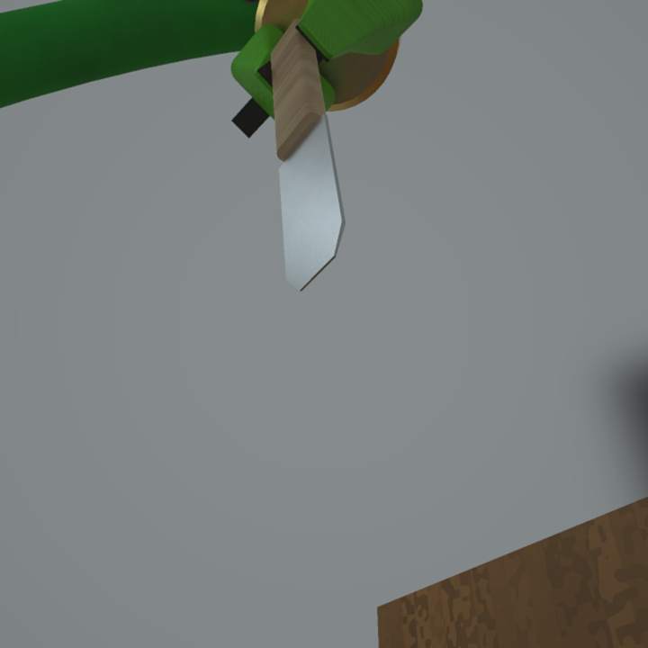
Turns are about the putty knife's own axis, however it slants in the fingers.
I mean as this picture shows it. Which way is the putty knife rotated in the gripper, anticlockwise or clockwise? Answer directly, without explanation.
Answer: anticlockwise
